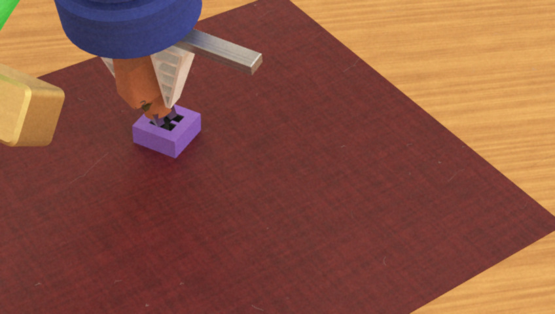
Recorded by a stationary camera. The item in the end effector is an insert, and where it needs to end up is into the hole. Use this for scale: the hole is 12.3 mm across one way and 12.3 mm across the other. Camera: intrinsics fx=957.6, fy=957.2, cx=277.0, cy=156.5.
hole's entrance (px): (166, 119)
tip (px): (161, 116)
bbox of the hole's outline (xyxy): [151, 109, 181, 130]
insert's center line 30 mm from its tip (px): (146, 72)
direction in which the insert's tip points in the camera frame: [0.16, 0.66, 0.73]
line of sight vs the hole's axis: 50 degrees
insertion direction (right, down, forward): [-0.03, 0.74, 0.67]
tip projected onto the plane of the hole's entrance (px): (162, 124)
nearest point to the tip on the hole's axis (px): (166, 110)
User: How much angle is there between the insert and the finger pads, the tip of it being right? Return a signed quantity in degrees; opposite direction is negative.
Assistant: 7
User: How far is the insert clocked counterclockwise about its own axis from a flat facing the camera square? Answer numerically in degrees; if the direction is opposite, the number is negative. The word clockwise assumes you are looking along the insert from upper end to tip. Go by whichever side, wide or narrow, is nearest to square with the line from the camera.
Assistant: 18
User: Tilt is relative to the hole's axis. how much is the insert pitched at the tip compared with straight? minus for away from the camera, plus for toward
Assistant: -4°
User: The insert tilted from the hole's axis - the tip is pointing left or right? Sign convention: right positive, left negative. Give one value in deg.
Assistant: 12
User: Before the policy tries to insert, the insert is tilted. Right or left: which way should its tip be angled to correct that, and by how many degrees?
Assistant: Left, 12 degrees
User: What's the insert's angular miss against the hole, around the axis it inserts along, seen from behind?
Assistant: 27 degrees clockwise
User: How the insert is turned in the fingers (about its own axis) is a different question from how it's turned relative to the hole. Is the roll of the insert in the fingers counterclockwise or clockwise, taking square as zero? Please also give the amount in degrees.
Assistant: clockwise, 24 degrees
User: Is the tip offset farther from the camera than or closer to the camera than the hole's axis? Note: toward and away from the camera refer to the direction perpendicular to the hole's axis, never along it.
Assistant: closer
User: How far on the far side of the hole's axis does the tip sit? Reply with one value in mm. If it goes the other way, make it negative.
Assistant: -3.9
